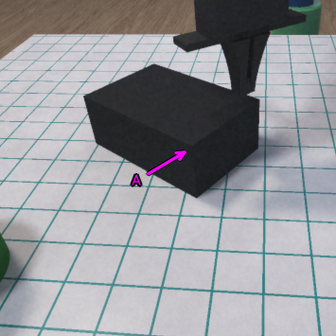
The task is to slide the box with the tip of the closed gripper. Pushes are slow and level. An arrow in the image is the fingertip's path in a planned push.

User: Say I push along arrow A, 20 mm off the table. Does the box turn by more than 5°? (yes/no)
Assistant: yes

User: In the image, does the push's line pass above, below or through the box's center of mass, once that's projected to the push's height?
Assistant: Below it

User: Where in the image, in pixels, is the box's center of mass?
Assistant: (172, 122)

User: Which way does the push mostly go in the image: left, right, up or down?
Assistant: right
